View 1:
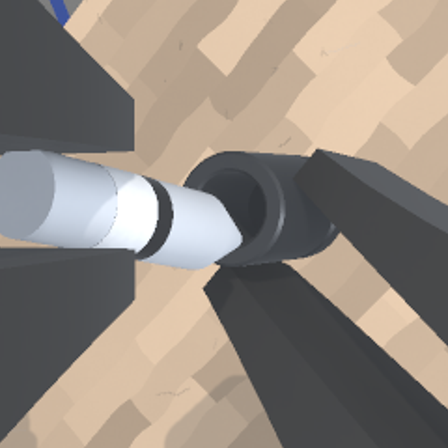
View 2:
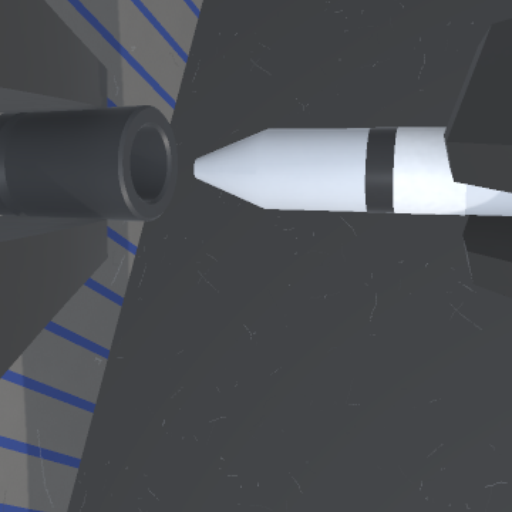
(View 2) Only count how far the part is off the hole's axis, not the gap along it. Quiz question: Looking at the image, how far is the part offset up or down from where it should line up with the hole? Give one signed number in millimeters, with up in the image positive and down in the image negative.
-0.6 mm
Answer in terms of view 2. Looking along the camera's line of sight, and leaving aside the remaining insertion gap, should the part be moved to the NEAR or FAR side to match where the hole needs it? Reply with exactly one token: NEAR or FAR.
FAR
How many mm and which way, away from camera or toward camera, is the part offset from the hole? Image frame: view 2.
5.8 mm toward the camera.
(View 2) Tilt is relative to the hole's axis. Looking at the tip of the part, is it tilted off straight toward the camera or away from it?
Toward
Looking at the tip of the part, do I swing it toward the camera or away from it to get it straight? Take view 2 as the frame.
Away
